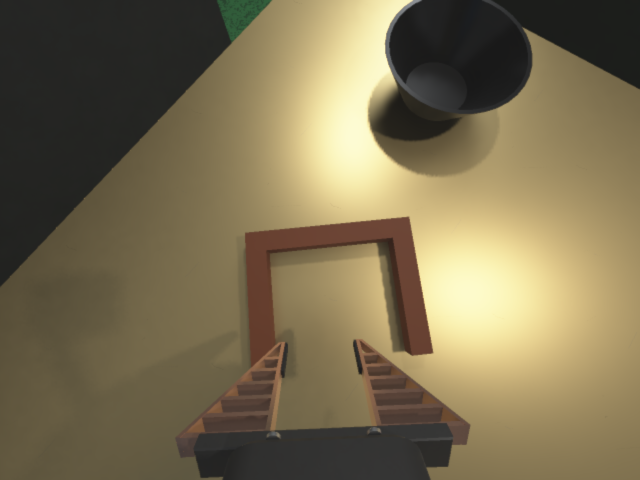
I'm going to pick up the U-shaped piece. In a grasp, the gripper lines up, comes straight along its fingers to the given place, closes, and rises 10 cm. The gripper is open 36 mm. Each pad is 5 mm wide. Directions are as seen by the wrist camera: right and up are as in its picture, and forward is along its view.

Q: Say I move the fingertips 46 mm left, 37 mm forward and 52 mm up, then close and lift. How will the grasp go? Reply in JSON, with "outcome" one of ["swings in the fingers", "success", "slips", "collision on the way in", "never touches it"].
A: {"outcome": "never touches it"}

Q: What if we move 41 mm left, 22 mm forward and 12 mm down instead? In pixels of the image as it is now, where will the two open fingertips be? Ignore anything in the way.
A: [226, 351] and [283, 349]

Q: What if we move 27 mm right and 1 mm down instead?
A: [336, 347] and [401, 345]

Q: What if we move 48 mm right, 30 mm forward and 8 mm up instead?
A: [365, 315] and [419, 313]

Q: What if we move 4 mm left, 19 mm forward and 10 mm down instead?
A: [285, 350] and [343, 348]
